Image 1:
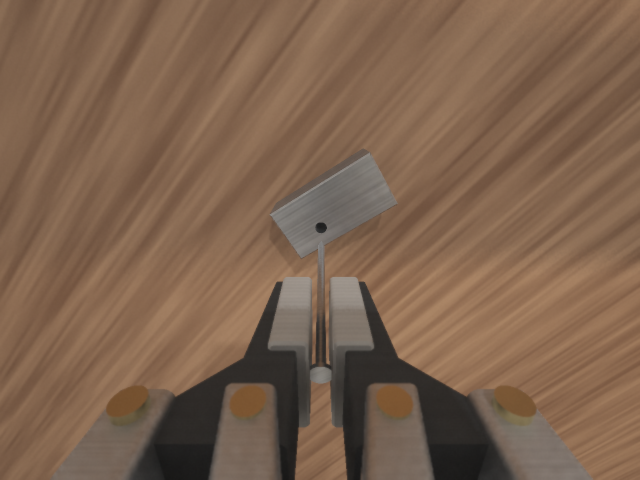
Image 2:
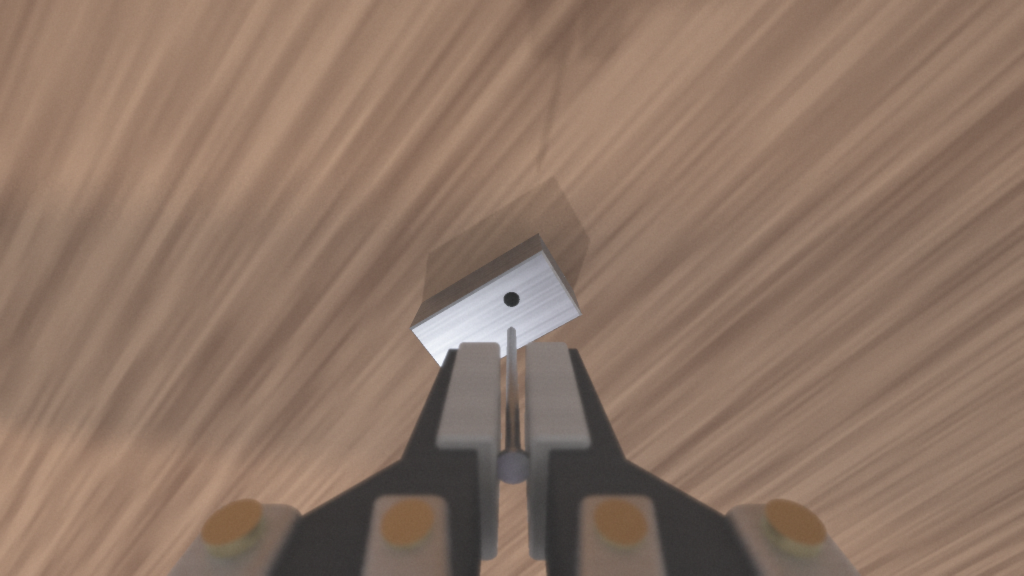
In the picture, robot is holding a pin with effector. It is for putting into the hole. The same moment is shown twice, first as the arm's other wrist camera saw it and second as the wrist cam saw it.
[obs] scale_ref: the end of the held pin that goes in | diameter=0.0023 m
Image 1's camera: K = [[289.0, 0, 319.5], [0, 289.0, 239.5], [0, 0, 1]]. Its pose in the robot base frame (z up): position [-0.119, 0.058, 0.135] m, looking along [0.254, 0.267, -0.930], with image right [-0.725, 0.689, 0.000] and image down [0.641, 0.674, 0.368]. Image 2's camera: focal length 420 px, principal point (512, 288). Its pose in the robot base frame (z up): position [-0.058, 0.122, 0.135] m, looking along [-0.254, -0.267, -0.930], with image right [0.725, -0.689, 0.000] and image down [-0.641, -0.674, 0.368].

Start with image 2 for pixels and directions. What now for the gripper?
Swing the pin's back end 7° away from the camera, pivoting on its tip. Then guide it straight in.
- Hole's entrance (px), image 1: (321, 227)
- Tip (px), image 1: (321, 241)
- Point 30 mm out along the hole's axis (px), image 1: (321, 258)
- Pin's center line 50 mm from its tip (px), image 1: (320, 355)
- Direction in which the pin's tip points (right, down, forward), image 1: [0.01, -0.48, 0.88]
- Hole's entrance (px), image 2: (511, 299)
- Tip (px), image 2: (511, 326)
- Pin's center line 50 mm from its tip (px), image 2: (512, 446)
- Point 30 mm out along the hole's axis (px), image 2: (511, 350)
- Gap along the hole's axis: 16.8 mm
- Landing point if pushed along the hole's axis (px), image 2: (511, 301)
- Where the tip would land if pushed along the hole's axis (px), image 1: (321, 226)
